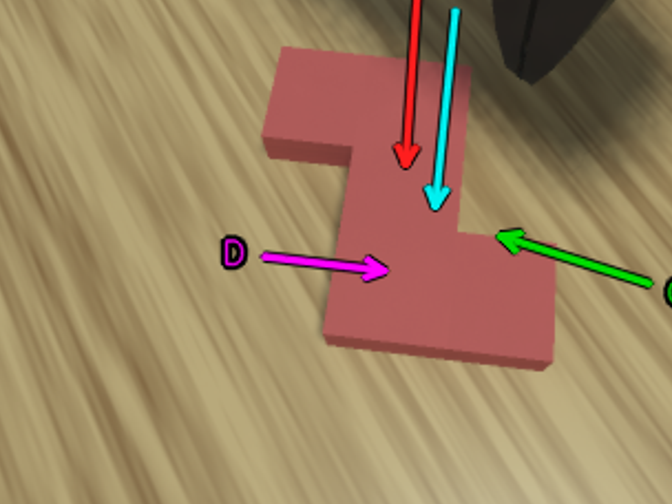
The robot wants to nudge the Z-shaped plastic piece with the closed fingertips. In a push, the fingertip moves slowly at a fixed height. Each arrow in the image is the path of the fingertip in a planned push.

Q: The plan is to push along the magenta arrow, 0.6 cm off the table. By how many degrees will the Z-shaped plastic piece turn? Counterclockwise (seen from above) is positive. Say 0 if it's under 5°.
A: 20
